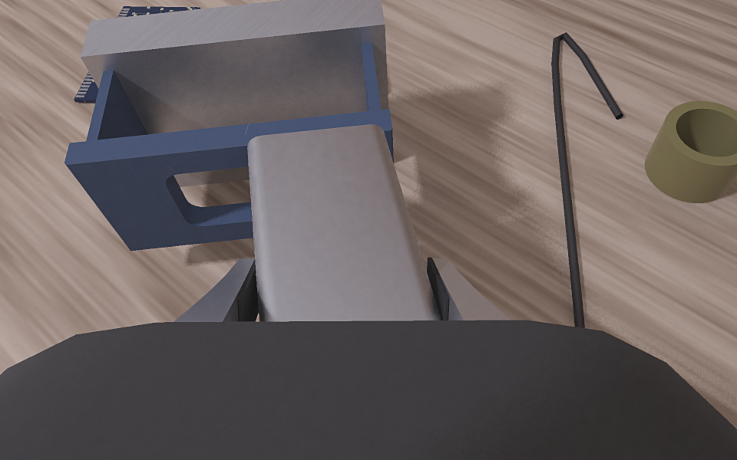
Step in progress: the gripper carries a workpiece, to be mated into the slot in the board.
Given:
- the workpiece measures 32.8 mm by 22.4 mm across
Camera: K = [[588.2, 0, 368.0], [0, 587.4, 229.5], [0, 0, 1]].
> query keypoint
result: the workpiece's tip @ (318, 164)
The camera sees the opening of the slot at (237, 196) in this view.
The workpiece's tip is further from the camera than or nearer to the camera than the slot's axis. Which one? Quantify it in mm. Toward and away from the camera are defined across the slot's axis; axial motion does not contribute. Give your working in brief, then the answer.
Tip at (318, 164), slot at (237, 196)
Gap along the axis ≈ 6.0 mm
Pushed straight in, it lands at (317, 146)
Its miss has a component of 51.5 px nearer to the camera
Scale that way ≈ 2.42 px/mm
Offset = 51.5 / 2.42 = 21.3 mm
Final answer: nearer, 21.3 mm
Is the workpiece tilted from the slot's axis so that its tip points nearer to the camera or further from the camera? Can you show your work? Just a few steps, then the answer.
Tip at (318, 164)
30 mm back along its center line: (335, 258)
If it were straight, that would be at (323, 268)
The difference has a component of 8.9 px nearer to the camera
At about 2.4 px/mm, that's 8.9 / 2.4 = 3.7 mm
Its rear end leans asin(3.7 / 30) = 7° that way, so its tip points further from the camera
Final answer: further
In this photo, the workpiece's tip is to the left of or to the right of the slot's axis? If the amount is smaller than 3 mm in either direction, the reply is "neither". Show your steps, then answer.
Tip at (318, 164), slot at (237, 196)
Gap along the axis ≈ 6.0 mm
Pushed straight in, it lands at (317, 146)
Its miss has a component of 79.6 px to the right
Scale that way ≈ 3.8 px/mm
Offset = 79.6 / 3.8 = 20.9 mm
Final answer: right
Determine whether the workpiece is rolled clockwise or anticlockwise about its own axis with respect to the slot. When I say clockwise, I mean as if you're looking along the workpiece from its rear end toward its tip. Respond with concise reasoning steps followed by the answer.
Across its tip, its midline runs from (251, 172) to (383, 157)
Matched to the slot, that would run from (252, 176) to (383, 153)
So it's rolled about 5° clockwise
Final answer: clockwise
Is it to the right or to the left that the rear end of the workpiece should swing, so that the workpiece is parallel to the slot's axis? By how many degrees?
left, 4°
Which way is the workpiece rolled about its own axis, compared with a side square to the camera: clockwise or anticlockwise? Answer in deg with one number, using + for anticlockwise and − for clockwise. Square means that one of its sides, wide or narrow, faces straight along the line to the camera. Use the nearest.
-5
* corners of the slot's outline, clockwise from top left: (160, 176), (292, 162), (305, 215), (189, 227)
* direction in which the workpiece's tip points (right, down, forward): [-0.18, -0.75, 0.64]
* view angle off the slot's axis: 52°
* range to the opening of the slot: 16.8 cm
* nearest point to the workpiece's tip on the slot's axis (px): (236, 214)
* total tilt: 8°
